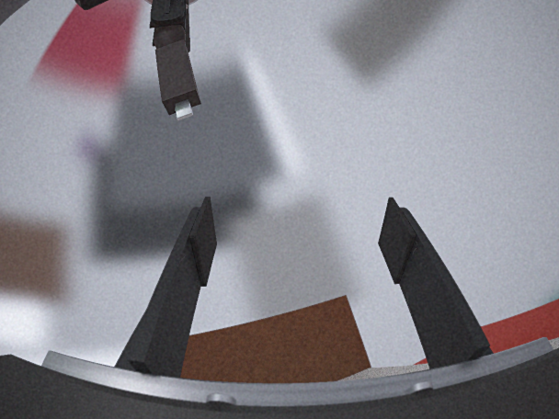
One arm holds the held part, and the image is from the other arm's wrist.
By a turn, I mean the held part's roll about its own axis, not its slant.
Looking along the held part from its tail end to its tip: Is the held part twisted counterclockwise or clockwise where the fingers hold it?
clockwise

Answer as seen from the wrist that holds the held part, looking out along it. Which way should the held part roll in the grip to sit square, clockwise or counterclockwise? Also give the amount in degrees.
counterclockwise, 11°

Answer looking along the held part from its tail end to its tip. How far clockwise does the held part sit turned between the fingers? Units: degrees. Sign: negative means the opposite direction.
11
